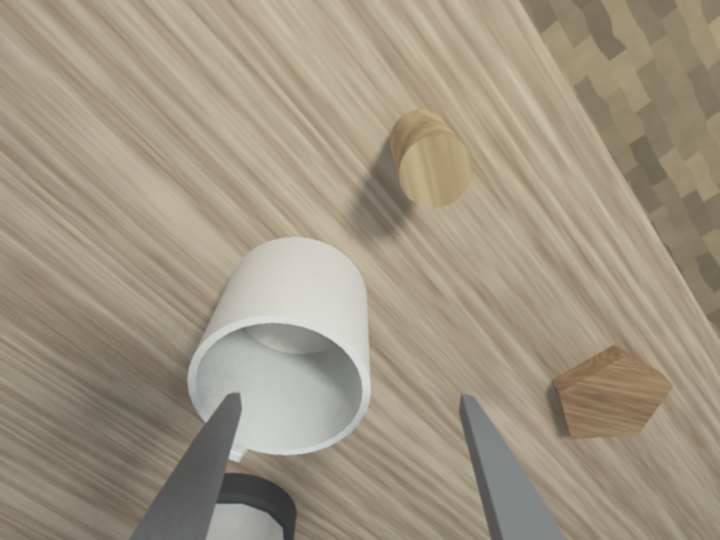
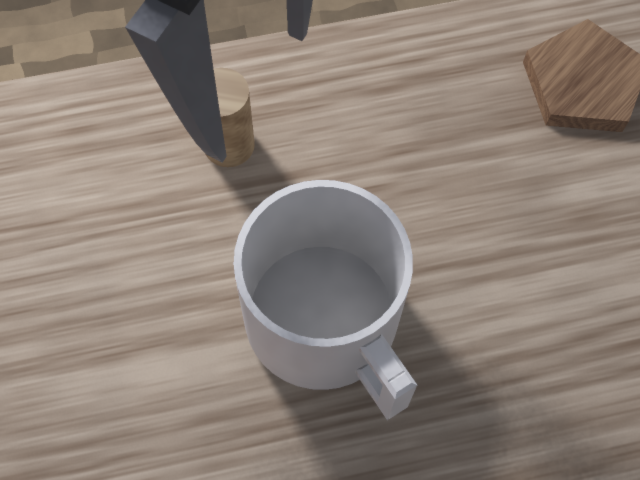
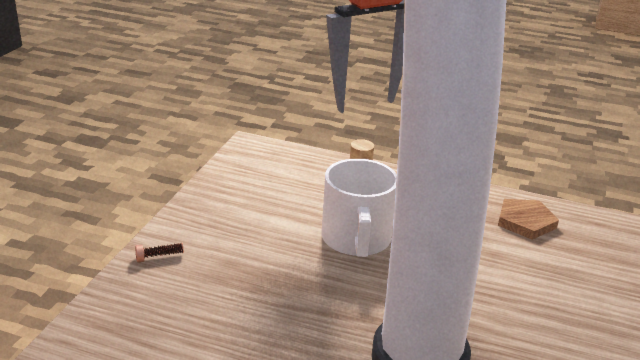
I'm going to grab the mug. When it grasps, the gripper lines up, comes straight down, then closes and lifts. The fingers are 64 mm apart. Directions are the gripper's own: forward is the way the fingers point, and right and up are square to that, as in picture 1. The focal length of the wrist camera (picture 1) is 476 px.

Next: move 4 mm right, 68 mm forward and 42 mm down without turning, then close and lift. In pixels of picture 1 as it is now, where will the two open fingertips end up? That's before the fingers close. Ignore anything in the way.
(289, 364) and (428, 365)

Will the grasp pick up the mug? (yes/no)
yes

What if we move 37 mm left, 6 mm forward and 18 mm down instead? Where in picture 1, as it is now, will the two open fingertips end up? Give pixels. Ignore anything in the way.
(136, 428) and (336, 430)

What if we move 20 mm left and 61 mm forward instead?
(223, 291) and (381, 293)

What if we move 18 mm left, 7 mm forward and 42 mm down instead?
(206, 476) and (391, 477)

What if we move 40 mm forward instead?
(264, 322) and (438, 324)
